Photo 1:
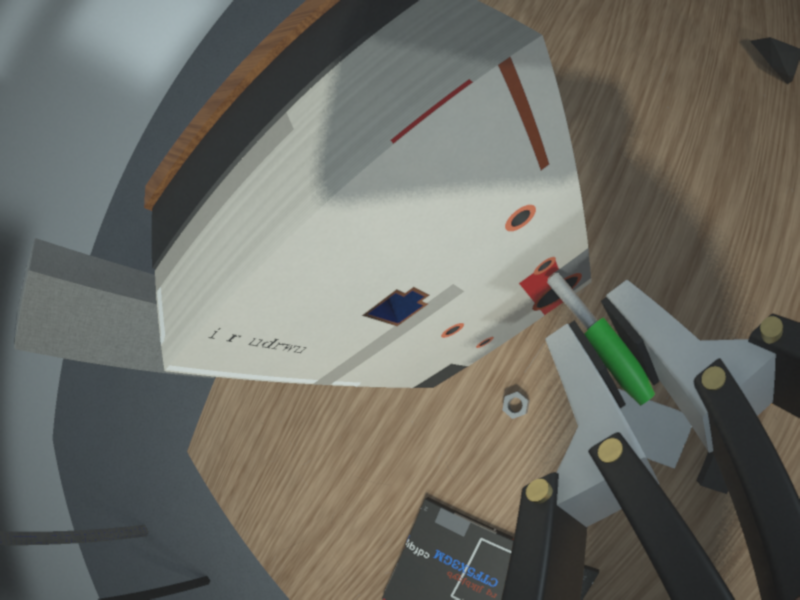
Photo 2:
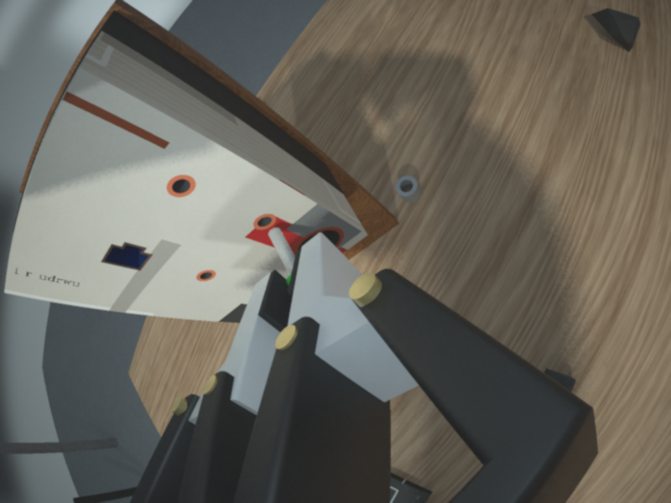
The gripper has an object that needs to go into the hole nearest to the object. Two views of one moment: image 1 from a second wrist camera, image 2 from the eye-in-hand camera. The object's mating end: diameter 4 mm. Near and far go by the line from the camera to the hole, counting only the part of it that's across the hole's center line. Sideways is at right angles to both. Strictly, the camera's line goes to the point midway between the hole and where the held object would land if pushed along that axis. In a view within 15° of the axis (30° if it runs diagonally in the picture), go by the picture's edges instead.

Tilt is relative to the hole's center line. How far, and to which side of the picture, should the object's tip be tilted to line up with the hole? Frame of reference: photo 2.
5° to the right

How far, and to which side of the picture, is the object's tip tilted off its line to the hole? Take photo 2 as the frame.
5° to the left
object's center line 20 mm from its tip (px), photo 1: (597, 332)
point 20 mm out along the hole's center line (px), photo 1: (586, 326)
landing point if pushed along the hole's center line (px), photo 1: (546, 268)
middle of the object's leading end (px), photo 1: (551, 276)
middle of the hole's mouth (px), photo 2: (264, 221)
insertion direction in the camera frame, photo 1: [-0.41, -0.80, 0.44]

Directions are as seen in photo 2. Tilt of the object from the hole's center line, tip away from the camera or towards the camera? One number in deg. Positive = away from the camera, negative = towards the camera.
2
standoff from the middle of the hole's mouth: 2.7 mm
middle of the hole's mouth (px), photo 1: (544, 265)
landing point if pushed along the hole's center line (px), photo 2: (271, 224)
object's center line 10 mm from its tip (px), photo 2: (286, 255)

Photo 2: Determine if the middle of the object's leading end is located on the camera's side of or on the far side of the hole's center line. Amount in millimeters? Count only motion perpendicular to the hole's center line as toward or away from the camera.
2.6 mm to the far side
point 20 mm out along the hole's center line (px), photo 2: (286, 275)
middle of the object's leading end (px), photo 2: (273, 230)
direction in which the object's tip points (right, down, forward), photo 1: [-0.49, -0.74, 0.46]
